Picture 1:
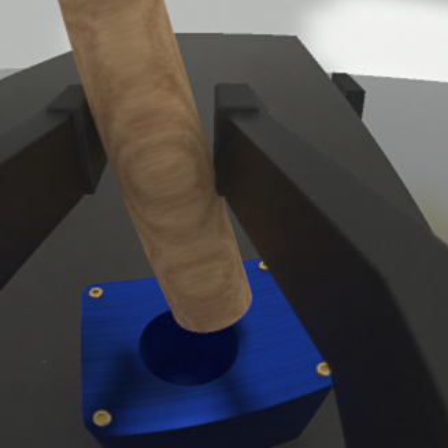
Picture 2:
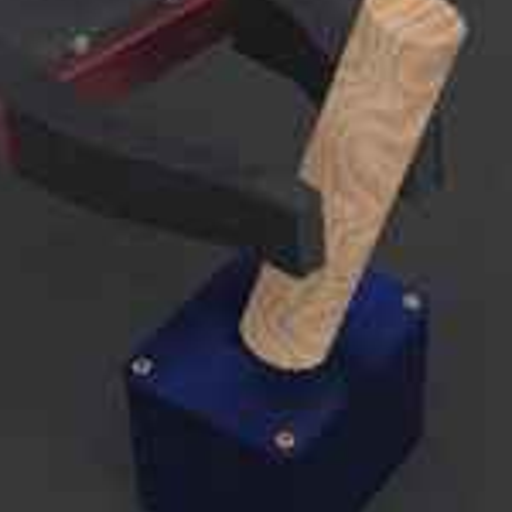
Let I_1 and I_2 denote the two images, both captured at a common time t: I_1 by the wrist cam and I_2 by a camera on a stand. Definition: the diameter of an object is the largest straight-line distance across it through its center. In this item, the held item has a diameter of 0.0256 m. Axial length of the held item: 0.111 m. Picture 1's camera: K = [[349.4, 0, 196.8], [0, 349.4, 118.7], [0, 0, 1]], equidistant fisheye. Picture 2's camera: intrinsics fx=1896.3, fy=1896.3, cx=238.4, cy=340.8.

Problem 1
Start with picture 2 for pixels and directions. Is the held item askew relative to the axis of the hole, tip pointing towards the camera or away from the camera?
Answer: Towards

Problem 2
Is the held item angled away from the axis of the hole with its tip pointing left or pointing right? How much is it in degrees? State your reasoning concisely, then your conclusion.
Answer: Tip at x=284, y=336
50 mm back along its center line: x=339, y=202
If it were straight, that would be at x=281, y=204
The difference has a component of 58.1 px right
At about 3.8 px/mm, that's 58.1 / 3.8 = 15.3 mm
Its rear end leans asin(15.3 / 50) = 18° that way, so its tip points left
Answer: Left, 18°

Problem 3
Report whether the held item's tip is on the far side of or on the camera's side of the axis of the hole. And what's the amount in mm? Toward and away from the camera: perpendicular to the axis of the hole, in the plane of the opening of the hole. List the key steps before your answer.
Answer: Picture 2: tip at x=284, y=336, hole at x=279, y=324
Picture 1: tip at x=212, y=303, hole at x=188, y=343
Let g be the gap along the axis, d the offset away from picture 2's camera, and s the offset to the right in picture 2
s ≈ 1.3 mm
In picture 2 it looks -3.4 mm out along the axis: 0.7 g + 0.71 d = -3.4
In picture 1 it looks 12.9 mm out along the axis: 0.53 g - 0.6 d + 0.6 s = 12.9
Solving: g = 8.2 mm, d = -12.9 mm
Answer: Camera's side, 12.9 mm

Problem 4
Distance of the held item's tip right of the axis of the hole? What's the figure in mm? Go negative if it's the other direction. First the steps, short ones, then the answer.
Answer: Tip at x=284, y=336, hole at x=279, y=324
Gap along the axis ≈ 8.3 mm
Pushed straight in, it lands at x=285, y=357
Its miss has a component of 4.5 px right
Scale that way ≈ 3.49 px/mm
Offset = 4.5 / 3.49 = 1.3 mm
Answer: +1.3
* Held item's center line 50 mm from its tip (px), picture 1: x=161, y=162
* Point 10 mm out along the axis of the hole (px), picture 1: x=187, y=326
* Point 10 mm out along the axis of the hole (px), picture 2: x=279, y=300
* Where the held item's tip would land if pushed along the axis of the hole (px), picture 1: x=212, y=317
